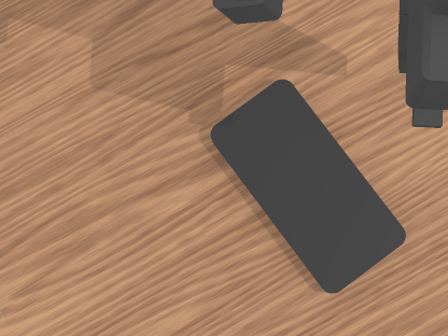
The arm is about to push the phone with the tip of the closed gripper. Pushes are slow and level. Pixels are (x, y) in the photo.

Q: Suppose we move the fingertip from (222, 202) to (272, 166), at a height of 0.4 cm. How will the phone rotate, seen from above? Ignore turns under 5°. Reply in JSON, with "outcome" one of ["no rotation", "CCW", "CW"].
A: {"outcome": "CW"}

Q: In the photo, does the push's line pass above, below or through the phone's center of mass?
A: Above it

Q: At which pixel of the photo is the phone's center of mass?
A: (307, 185)

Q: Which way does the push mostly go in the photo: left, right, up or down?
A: right
